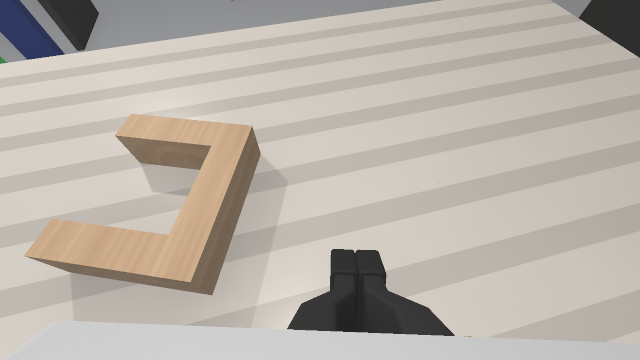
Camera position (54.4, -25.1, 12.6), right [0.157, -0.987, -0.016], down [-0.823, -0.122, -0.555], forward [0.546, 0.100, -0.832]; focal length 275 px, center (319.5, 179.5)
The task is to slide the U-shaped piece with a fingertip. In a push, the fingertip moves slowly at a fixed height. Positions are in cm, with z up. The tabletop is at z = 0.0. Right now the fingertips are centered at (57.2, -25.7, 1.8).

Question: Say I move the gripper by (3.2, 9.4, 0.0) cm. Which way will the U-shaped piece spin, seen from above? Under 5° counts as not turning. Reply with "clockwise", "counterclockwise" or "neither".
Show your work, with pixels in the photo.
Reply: The push goes from (353, 279) to (161, 179).
In the photo, it goes mostly left.
The center of mass is at (180, 195). Projected to the push's height, it's at (173, 188).
The push's line passes through the center of mass.
Pushing left, through the center of mass, slides it with almost no turn.
Answer: neither

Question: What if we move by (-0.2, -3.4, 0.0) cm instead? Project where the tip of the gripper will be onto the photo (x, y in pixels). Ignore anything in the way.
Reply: (446, 298)

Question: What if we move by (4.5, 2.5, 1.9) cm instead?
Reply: (307, 147)

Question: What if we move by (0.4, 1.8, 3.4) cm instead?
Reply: (304, 225)

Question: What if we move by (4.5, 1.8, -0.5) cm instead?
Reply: (324, 182)
